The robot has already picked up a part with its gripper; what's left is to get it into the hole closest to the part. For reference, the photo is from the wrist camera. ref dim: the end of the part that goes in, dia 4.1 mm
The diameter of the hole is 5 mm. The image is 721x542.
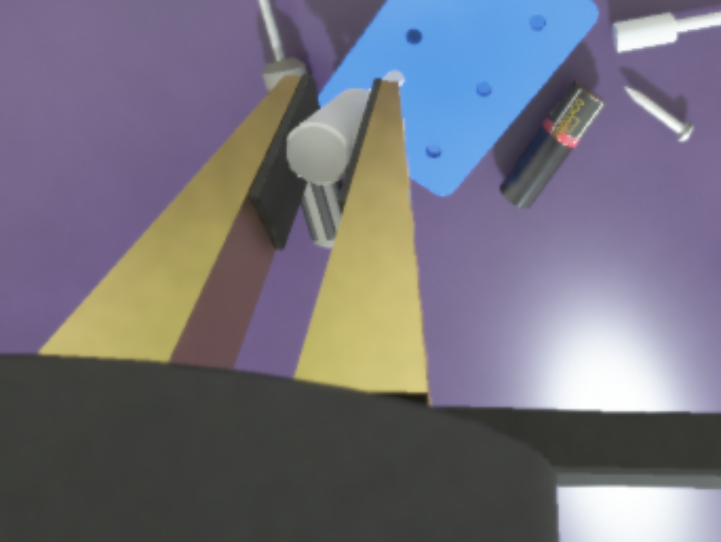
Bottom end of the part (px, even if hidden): (395, 78)
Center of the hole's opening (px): (413, 36)
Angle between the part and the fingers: 28 degrees
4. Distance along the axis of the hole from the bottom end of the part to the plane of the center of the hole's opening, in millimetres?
Can't tell exactly when looking along the axis: about 25 to 43 mm. A side view would settle it.
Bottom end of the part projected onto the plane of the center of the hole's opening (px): (421, 46)
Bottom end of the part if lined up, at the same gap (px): (386, 65)
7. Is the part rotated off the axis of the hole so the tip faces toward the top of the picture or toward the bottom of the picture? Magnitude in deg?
Down, 1 degree
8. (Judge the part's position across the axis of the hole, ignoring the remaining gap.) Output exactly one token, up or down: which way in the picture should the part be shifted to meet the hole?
up
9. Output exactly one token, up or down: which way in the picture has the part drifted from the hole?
down
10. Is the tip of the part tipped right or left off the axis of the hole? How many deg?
Right, 3 degrees
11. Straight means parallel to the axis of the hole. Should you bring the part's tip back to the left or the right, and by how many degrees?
The left, 3°
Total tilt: 3 degrees
